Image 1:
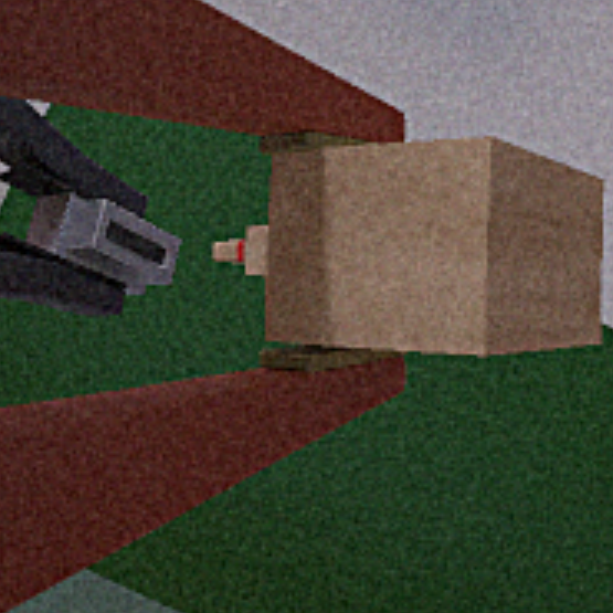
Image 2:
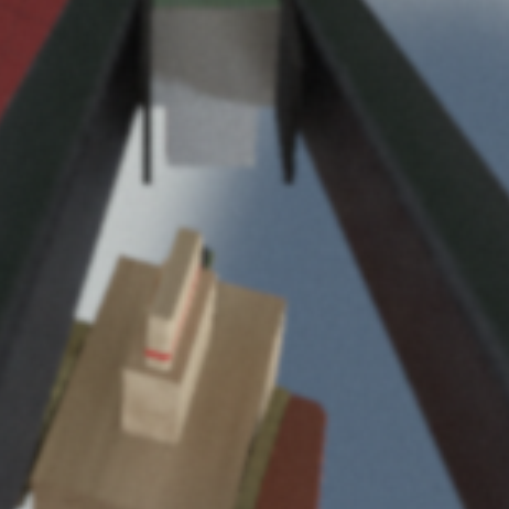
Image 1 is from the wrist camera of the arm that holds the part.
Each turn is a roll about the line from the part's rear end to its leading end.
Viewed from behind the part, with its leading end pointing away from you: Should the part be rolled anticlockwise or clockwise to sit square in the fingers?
Anticlockwise
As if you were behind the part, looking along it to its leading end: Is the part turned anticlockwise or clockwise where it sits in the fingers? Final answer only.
Clockwise
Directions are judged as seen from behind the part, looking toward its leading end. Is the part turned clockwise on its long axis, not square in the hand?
Yes
